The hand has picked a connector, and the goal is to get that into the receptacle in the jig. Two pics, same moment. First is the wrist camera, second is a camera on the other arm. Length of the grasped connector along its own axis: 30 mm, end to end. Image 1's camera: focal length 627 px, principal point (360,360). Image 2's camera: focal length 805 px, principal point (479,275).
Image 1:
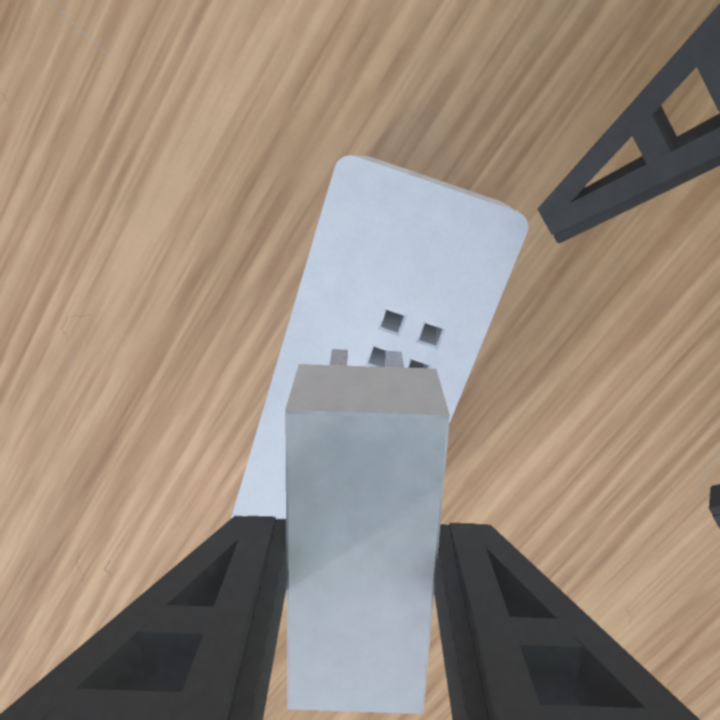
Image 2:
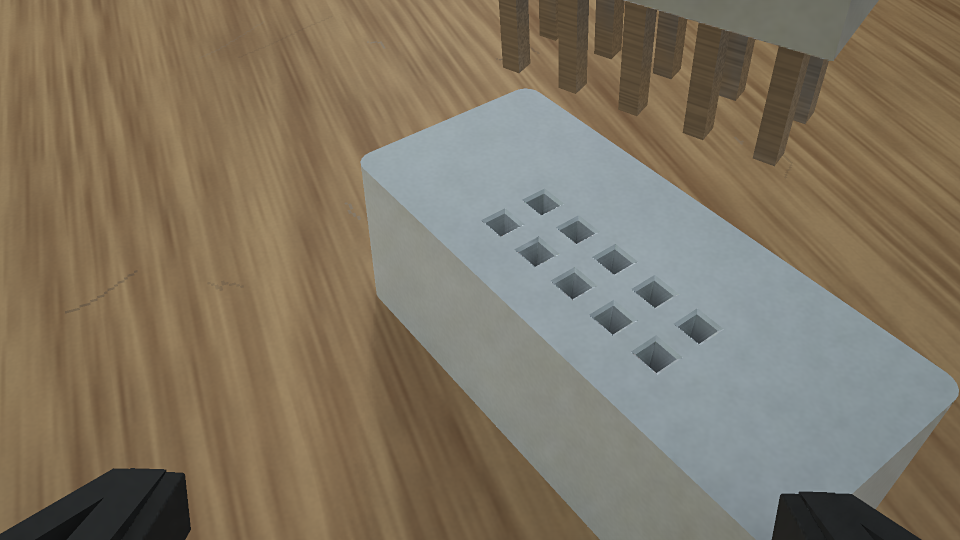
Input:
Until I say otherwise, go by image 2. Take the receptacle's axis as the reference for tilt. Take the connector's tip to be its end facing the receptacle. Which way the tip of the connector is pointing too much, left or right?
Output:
It points too much to the right.
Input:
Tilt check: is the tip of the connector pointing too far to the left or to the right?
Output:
right
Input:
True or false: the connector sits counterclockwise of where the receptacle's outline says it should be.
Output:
True.
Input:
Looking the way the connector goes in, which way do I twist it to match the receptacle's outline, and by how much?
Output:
Clockwise, 16°
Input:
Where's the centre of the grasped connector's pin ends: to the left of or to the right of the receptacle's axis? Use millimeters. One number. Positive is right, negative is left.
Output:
3.0
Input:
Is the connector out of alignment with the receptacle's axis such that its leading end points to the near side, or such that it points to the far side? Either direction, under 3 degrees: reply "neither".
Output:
far side
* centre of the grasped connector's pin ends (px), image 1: (362,453)
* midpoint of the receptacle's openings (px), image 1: (385,399)
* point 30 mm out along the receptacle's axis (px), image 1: (372,467)
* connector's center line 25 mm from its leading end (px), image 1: (361,552)
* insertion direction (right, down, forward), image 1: [0.11, -0.30, 0.95]
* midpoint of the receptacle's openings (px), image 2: (594,271)
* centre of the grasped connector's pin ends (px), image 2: (650,88)
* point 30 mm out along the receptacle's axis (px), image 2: (623,88)
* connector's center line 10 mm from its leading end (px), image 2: (658,10)
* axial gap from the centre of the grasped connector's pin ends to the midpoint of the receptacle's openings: 30.2 mm
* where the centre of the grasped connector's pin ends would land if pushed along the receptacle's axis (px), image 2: (616,272)
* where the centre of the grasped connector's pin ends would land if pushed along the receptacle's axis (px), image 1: (378,387)
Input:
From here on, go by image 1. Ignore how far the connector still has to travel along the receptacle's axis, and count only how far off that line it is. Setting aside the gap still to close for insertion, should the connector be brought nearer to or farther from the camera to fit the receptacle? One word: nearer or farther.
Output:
farther
